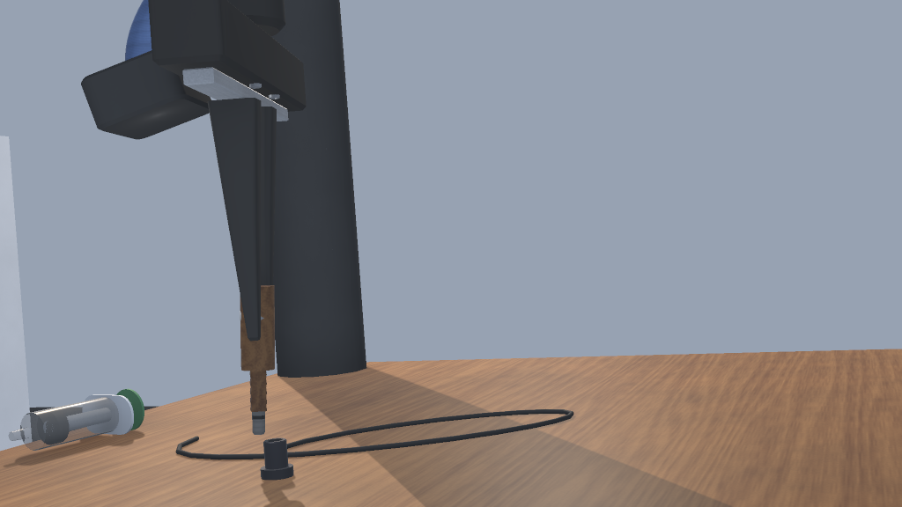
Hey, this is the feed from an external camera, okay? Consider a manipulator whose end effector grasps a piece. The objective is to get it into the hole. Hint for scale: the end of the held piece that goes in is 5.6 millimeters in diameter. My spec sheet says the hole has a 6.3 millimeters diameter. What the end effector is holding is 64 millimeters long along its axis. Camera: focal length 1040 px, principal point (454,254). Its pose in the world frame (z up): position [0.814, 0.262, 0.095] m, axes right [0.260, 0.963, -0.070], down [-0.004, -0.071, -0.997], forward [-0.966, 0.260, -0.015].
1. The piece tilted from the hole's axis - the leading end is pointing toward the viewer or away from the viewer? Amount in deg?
0°

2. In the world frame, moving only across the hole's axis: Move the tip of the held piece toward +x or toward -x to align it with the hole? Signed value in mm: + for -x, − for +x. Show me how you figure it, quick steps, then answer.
Move to the right ≈ 6.5 mm, along [0.07, 1.00, 0.00]
Move away from the viewer ≈ -12.6 mm, along [-1.00, 0.07, 0.00]
x: 6.5 × 0.07 + -12.6 × -1.0 = 13.1 mm
Final answer: -13.1

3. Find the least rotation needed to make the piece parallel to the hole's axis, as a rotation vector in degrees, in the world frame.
[3, 0, 0]

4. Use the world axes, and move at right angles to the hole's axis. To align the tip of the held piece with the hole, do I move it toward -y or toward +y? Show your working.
Move to the right ≈ 6.5 mm, along [0.07, 1.00, 0.00]
Move away from the viewer ≈ -12.6 mm, along [-1.00, 0.07, 0.00]
y: 6.5 × 1.0 + -12.6 × 0.07 = 5.6 mm
Final answer: +y

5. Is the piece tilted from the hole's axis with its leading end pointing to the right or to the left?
Left

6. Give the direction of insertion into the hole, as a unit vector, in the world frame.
[0.00, 0.00, -1.00]

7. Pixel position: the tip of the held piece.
(258,434)

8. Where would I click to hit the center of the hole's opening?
(274,440)

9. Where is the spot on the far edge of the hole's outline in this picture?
(274,438)

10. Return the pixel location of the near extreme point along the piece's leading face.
(258,434)

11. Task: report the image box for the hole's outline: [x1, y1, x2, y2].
[267, 438, 282, 441]

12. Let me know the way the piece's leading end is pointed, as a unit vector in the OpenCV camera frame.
[0.01, 1.00, 0.00]

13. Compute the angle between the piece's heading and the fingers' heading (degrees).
3°

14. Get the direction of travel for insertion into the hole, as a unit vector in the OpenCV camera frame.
[0.07, 1.00, 0.01]

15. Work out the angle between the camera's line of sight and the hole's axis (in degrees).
80°

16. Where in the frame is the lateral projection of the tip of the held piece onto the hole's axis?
(274,437)

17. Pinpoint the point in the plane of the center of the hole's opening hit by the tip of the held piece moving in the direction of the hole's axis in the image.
(259,436)
